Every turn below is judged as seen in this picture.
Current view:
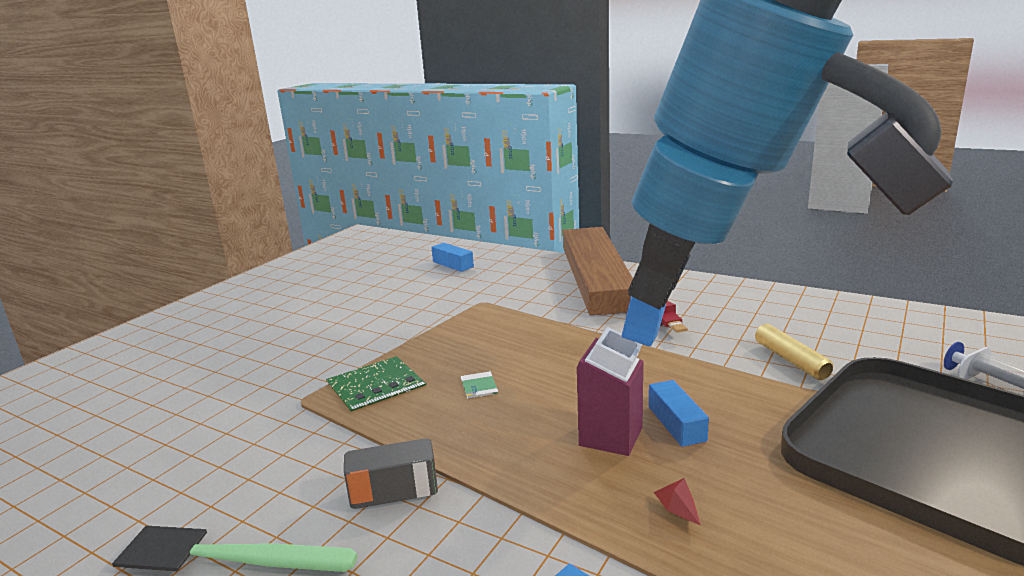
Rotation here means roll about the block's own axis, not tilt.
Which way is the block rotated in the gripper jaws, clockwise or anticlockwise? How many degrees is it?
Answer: 0 degrees
